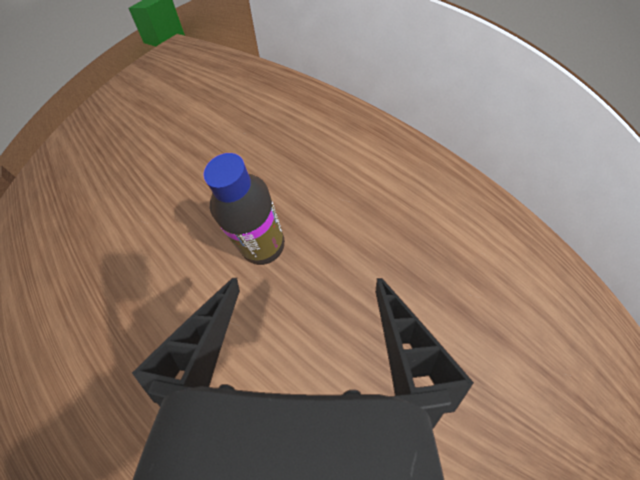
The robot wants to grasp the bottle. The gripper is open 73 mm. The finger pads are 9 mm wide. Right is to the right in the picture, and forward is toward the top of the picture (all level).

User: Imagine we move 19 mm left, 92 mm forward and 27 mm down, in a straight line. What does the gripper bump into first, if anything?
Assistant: The bottle
